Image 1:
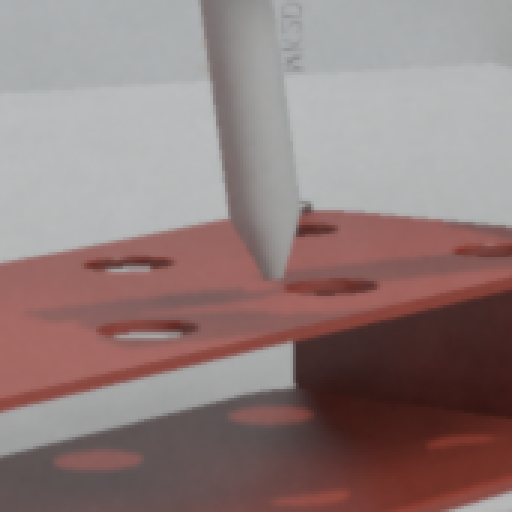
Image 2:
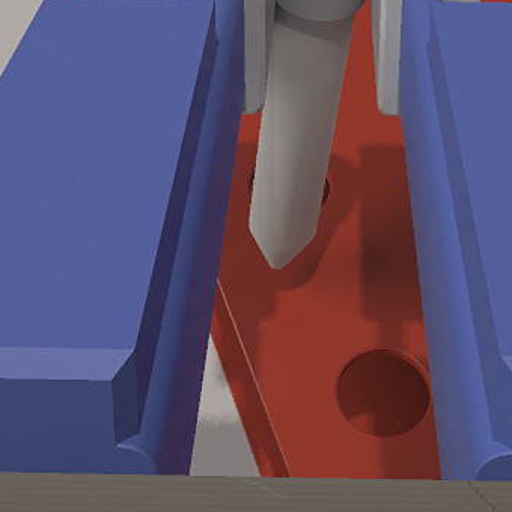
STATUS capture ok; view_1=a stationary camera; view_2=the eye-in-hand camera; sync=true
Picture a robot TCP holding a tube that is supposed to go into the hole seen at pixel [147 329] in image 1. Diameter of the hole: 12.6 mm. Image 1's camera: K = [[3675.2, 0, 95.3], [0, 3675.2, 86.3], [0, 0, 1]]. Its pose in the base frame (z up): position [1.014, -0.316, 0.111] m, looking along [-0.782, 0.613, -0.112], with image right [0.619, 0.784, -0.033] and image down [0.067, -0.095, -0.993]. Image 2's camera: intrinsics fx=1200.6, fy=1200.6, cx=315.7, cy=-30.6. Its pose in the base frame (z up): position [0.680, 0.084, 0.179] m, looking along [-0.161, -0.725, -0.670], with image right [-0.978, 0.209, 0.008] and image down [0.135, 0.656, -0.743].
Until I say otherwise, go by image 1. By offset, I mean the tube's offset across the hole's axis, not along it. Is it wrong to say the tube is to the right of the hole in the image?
No

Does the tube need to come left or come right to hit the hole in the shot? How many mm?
Left, 16 mm

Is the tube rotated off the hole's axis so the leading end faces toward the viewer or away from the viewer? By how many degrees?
toward, 4 degrees

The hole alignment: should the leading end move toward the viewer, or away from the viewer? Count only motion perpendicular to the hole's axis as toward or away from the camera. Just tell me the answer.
toward

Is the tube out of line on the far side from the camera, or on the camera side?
On the far side from the camera, 7 mm.

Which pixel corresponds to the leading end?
(274, 279)

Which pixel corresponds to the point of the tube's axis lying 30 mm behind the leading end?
(242, 46)

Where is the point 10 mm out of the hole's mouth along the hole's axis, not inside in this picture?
(145, 250)

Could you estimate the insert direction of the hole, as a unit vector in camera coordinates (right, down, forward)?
[0.03, 0.99, 0.11]

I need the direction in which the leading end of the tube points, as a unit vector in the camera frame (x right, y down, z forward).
[0.14, 0.99, 0.04]

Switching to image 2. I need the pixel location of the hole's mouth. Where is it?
(289, 184)

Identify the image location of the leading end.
(277, 262)

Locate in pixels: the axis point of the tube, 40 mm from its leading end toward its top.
(308, 55)

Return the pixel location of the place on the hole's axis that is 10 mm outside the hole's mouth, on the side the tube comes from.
(289, 142)

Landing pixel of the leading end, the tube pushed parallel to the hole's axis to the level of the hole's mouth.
(277, 281)

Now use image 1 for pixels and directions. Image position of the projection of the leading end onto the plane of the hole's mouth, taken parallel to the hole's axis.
(275, 316)

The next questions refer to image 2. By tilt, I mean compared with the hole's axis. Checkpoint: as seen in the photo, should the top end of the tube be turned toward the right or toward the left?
left

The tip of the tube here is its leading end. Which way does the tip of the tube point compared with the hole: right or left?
Left
